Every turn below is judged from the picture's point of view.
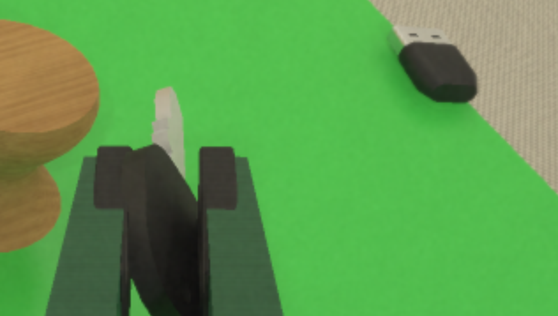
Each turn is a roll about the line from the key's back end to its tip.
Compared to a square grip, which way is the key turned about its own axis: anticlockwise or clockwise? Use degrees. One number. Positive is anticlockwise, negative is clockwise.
24
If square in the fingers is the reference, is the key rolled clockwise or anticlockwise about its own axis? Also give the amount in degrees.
24° anticlockwise
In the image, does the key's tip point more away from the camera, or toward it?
Away
